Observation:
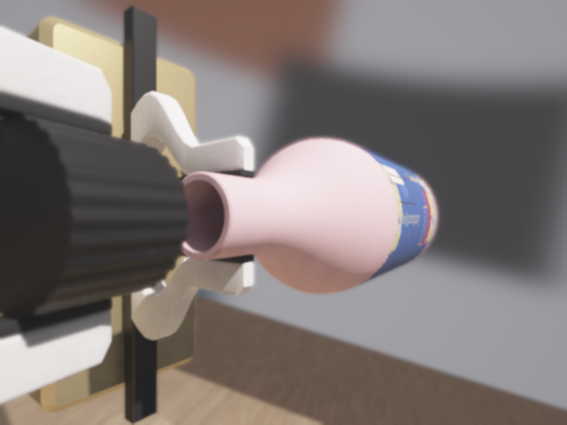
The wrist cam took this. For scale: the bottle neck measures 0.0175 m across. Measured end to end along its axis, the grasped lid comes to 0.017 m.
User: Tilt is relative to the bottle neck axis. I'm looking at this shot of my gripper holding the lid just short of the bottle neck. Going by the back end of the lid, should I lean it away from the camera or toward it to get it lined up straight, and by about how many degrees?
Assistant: Away from the camera, 7°
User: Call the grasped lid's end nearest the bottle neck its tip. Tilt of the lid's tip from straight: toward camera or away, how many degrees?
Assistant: Away, 7°
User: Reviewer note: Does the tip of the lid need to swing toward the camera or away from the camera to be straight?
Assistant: The tip needs to swing 7° toward the camera.
